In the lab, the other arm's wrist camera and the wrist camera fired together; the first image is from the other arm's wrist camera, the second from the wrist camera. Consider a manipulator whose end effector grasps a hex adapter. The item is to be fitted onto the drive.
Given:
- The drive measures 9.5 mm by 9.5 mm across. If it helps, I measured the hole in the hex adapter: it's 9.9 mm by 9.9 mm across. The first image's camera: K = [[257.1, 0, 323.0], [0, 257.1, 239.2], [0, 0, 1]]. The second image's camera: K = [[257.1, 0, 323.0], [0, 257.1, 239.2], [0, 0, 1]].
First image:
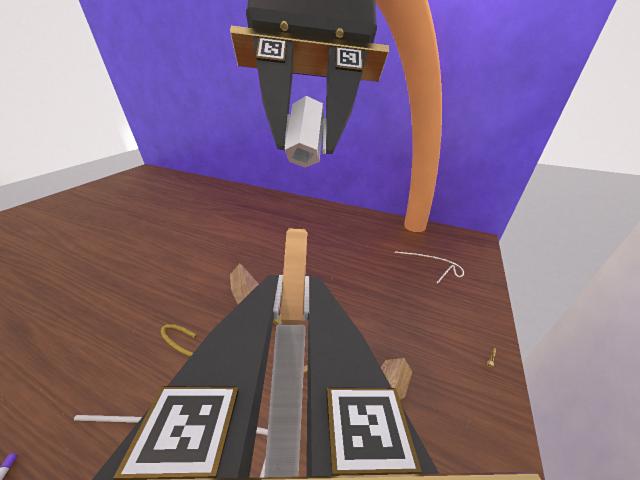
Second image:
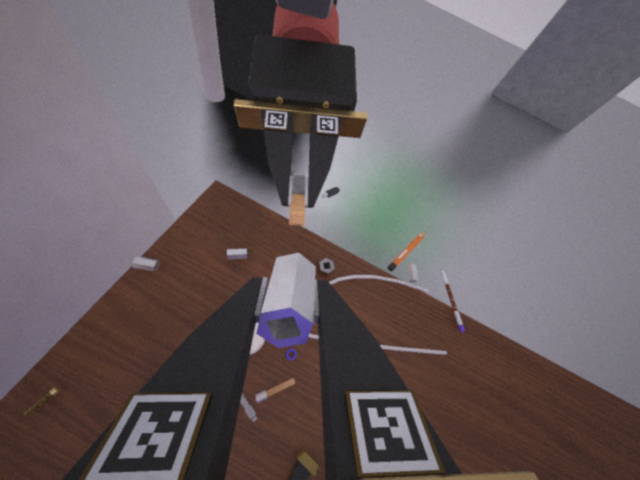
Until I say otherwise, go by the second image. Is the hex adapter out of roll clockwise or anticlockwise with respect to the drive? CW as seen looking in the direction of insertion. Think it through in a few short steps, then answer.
Across its leading end, its midline runs from [273, 274] to [314, 266]
Matched to the drive, that would run from [272, 269] to [314, 272]
So it's rolled about 19° anticlockwise
Answer: anticlockwise
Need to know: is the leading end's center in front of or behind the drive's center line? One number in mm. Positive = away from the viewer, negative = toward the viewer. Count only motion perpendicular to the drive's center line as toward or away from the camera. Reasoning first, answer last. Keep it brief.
The second image: leading end at [293, 270], drive at [297, 219]
The first image: leading end at [302, 156], drive at [297, 230]
Let g be the gap along the axis, d the offset away from the second image's camera, and s the offset to the right in the second image
s ≈ 0.0 mm
In the second image it looks 23.5 mm out along the axis: 0.35 g + 0.94 d = 23.5
In the first image it looks 41.6 mm out along the axis: 0.95 g - 0.32 d - 0.01 s = 41.6
Solving: g = 46.4 mm, d = 7.7 mm
Answer: 7.7
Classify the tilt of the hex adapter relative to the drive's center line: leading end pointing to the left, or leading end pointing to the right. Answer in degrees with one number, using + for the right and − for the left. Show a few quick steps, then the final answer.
Leading end at [293, 270]
30 mm back along its center line: [285, 320]
If it were straight, that would be at [290, 315]
The difference has a component of 5.1 px to the left
At about 2.83 px/mm, that's 5.1 / 2.83 = 1.8 mm
Its rear end leans asin(1.8 / 30) = 3° that way, so its leading end points to the right
Answer: 3
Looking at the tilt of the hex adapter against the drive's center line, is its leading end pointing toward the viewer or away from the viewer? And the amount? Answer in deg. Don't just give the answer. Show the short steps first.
Leading end at [293, 270]
30 mm back along its center line: [285, 320]
If it were straight, that would be at [290, 315]
The difference has a component of 5.3 px away from the viewer
At about 2.19 px/mm, that's 5.3 / 2.19 = 2.4 mm
Its rear end leans asin(2.4 / 30) = 5° that way, so its leading end points toward the viewer
Answer: toward, 5°
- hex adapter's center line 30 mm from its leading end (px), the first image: [308, 115]
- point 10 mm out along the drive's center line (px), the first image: [298, 211]
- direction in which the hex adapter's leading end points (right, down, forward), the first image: [-0.08, 0.93, -0.37]
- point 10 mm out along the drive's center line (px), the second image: [296, 225]
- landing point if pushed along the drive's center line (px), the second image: [296, 231]
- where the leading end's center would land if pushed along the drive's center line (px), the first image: [297, 235]
